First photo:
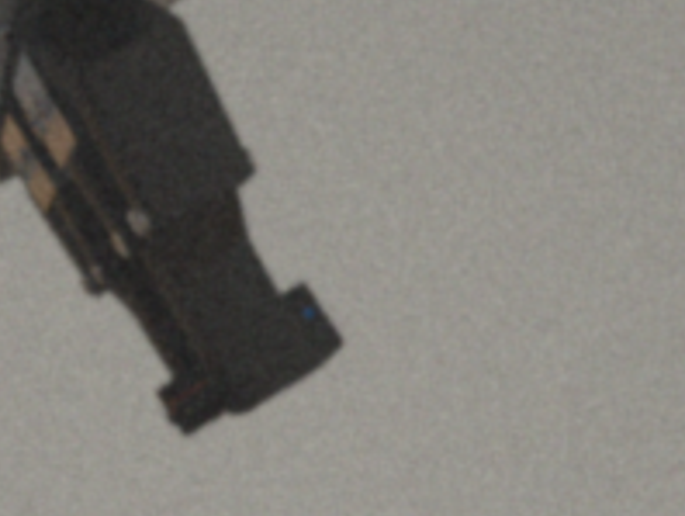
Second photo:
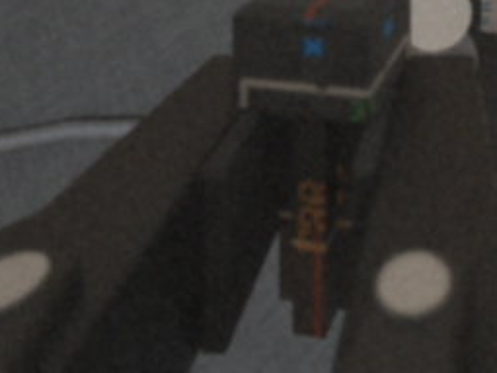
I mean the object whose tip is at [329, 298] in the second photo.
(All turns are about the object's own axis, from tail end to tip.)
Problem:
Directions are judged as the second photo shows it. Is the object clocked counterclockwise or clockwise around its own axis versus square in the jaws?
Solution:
clockwise

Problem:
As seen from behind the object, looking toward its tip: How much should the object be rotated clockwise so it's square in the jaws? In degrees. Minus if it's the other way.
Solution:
-10
